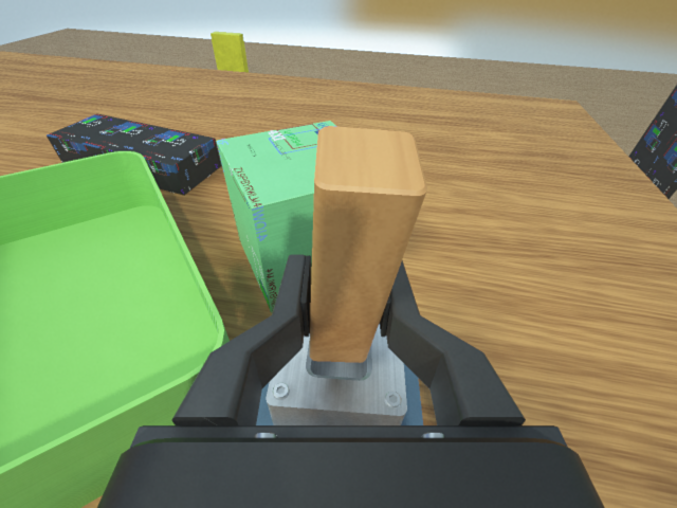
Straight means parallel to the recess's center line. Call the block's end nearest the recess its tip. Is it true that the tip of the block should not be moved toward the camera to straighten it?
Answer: No
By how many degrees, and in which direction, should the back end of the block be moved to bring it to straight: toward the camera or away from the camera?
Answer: 6.8°, away from the camera
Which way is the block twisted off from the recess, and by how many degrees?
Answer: Counterclockwise, 3.8°
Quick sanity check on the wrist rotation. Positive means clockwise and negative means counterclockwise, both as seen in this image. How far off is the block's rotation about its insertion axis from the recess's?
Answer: -3.8°
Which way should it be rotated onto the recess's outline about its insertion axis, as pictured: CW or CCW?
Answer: CW
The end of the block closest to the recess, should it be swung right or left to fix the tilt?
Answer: It should be swung right.
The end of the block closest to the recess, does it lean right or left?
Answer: It leans left.
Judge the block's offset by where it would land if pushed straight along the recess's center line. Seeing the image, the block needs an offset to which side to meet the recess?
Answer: The right
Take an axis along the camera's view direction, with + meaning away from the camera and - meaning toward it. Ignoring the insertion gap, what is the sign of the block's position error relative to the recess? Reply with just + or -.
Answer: -
